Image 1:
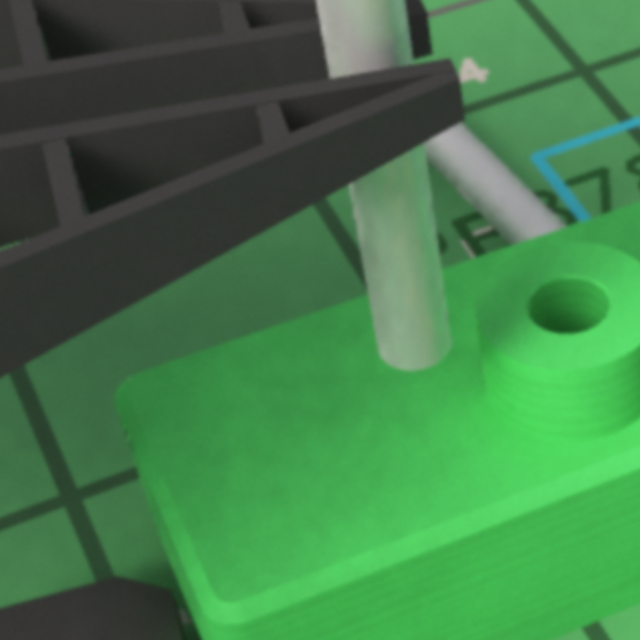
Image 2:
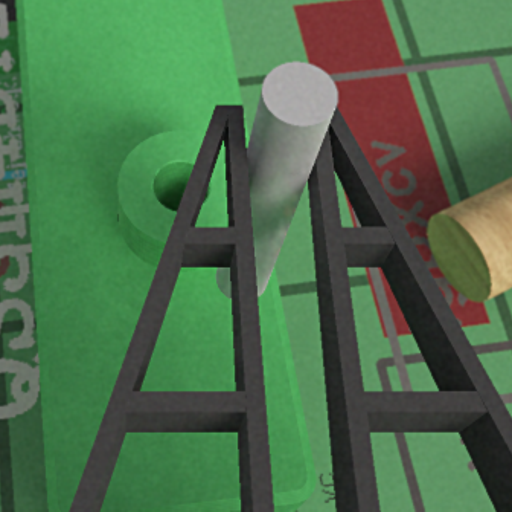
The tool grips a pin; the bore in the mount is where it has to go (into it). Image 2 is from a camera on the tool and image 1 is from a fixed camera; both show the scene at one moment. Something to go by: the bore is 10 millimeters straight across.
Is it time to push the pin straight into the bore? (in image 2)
Not yet. Shift the pin 12.6 mm left and 18.7 mm away from the camera. Then guide it straight in.
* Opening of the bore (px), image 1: (568, 303)
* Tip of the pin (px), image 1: (414, 344)
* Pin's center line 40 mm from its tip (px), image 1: (369, 56)
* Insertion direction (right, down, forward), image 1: [0.01, 0.69, 0.72]
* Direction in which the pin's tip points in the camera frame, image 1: [0.00, 0.68, 0.73]
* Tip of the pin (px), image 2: (241, 277)
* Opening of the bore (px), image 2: (181, 185)
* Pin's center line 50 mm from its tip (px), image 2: (293, 114)
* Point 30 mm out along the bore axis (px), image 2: (190, 95)
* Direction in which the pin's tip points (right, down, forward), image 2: [-0.02, 0.49, 0.87]
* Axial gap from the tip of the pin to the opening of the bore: 8.6 mm
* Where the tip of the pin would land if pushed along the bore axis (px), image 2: (236, 296)
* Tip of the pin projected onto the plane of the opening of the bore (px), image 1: (423, 396)
